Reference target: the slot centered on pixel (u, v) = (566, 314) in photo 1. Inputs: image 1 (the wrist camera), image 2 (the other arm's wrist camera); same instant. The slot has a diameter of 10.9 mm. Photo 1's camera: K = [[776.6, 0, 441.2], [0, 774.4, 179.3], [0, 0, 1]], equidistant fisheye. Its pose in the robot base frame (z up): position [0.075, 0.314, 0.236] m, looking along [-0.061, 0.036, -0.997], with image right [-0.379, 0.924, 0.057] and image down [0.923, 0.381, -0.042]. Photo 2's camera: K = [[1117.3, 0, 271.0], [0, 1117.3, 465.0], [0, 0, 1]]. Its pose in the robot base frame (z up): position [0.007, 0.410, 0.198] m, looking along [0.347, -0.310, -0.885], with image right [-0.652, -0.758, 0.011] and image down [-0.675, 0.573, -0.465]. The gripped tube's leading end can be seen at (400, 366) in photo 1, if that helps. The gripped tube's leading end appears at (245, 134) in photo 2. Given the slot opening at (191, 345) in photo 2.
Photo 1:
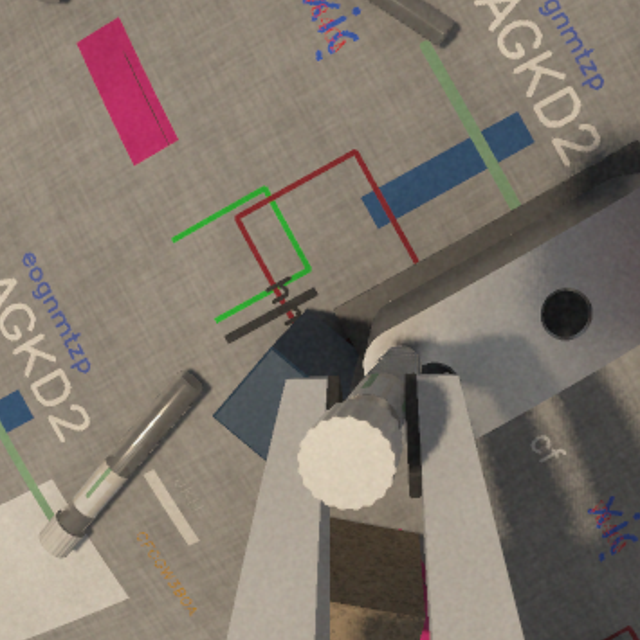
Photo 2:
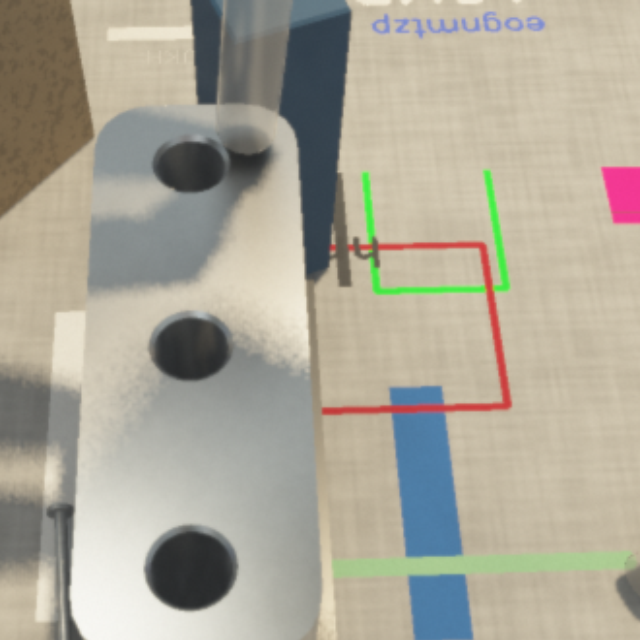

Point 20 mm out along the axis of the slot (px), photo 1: (587, 326)
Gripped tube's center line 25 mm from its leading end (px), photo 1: (390, 385)
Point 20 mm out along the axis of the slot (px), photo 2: (182, 258)
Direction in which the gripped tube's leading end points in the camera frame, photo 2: [-0.09, 0.51, 0.85]
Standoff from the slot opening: 2.1 mm
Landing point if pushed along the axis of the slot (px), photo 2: (245, 143)
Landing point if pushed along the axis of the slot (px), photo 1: (400, 364)
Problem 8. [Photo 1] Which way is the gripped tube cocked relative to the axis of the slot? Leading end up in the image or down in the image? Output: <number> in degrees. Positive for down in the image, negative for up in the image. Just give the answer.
+3
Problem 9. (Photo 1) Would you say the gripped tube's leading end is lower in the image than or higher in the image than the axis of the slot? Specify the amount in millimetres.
11.0 mm lower
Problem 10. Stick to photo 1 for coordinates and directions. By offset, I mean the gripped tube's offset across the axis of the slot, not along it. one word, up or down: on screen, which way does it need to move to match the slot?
up
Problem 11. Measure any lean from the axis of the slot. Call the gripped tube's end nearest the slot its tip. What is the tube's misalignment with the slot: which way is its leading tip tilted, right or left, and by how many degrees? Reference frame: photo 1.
Right, 5 degrees
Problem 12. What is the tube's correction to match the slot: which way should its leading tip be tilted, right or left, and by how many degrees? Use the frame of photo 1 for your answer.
Left, 5 degrees
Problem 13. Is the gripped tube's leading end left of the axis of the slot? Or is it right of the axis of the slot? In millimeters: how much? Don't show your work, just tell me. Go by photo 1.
38.1 mm left
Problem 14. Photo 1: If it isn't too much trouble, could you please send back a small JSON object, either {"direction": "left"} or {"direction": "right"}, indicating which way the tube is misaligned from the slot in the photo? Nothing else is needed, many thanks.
{"direction": "left"}
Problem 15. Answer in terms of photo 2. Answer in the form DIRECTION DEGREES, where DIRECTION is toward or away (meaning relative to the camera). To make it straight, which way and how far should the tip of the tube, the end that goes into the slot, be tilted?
away 3
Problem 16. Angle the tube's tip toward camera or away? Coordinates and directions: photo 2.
away
